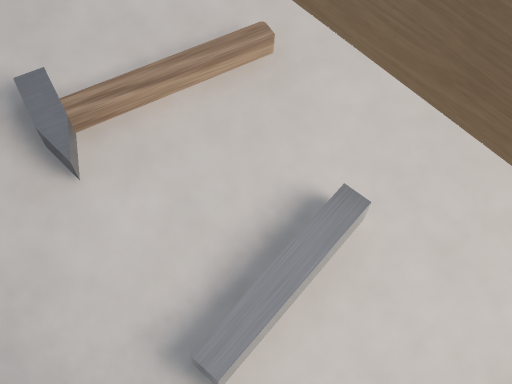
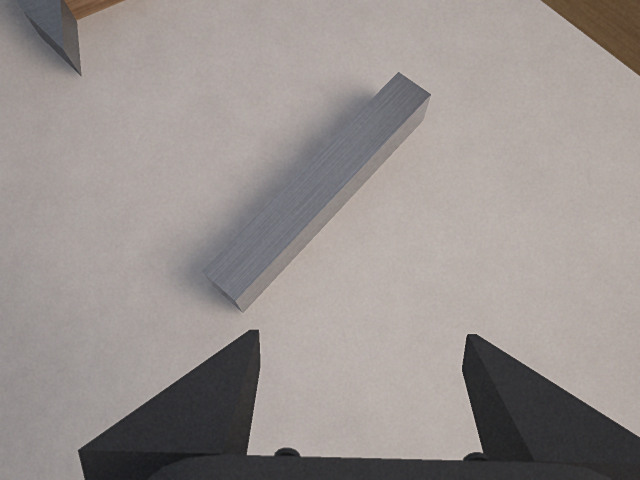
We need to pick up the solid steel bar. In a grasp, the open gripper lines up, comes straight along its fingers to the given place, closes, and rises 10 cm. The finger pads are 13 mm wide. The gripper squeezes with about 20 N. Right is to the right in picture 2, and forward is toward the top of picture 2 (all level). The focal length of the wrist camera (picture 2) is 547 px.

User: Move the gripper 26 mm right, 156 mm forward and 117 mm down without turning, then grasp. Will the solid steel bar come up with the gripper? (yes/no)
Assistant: no

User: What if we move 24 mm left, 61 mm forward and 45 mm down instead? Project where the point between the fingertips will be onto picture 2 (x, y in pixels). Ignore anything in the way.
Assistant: [293, 216]

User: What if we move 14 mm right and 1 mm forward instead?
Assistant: [410, 345]
